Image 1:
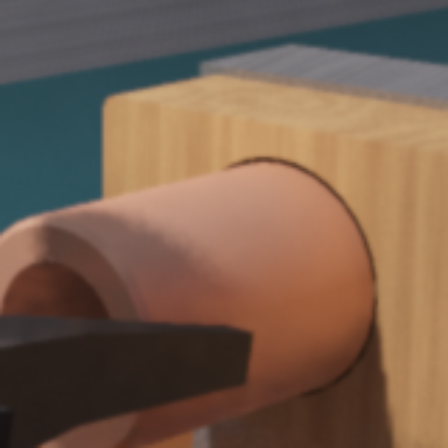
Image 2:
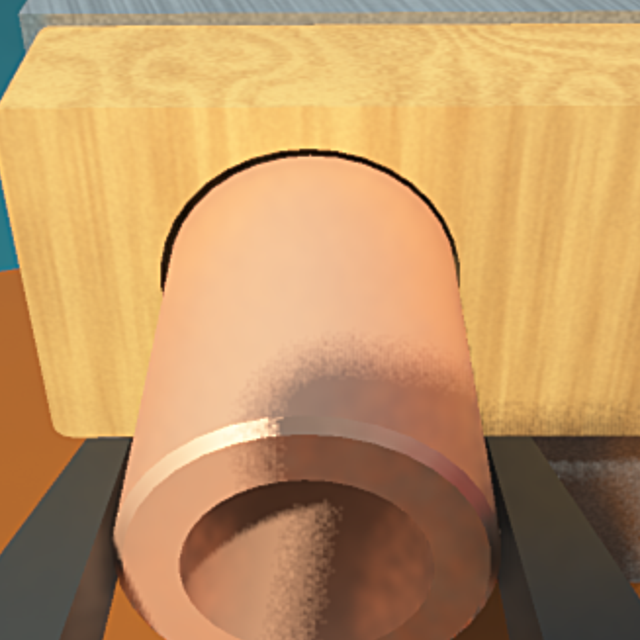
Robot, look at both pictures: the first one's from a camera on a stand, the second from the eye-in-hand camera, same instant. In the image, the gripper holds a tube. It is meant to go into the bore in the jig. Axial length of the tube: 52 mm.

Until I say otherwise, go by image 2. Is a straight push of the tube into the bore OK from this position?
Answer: Yes. It's lined up and straight, so push it straight in.
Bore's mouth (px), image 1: (275, 277)
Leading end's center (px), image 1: (276, 277)
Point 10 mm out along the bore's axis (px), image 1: (236, 288)
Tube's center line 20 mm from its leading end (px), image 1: (196, 301)
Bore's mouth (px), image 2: (310, 285)
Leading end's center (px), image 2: (312, 286)
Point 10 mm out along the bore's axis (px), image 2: (309, 327)
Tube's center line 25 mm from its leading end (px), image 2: (310, 401)
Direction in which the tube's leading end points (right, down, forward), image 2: [0.00, -0.62, 0.78]
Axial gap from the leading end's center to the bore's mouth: 0 mm
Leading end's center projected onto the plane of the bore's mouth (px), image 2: (312, 285)
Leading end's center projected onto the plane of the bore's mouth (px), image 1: (277, 277)
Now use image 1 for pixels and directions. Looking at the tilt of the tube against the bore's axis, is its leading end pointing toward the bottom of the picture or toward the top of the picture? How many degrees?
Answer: 0°
